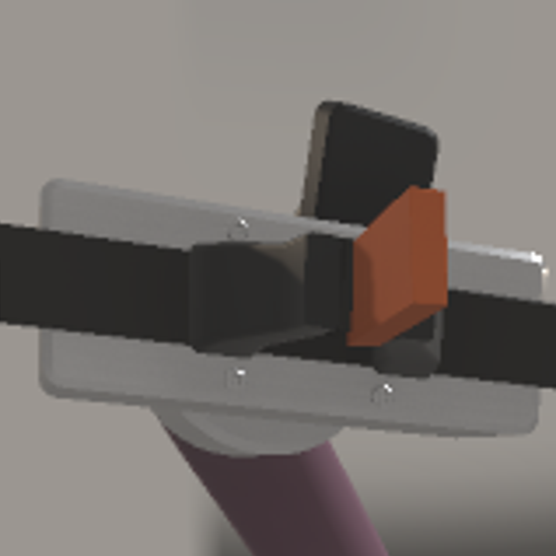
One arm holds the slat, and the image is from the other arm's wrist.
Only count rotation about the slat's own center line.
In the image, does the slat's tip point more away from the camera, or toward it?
toward
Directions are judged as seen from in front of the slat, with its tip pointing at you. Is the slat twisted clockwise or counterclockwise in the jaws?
counterclockwise
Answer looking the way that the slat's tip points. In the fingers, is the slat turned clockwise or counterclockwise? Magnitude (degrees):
4 degrees clockwise
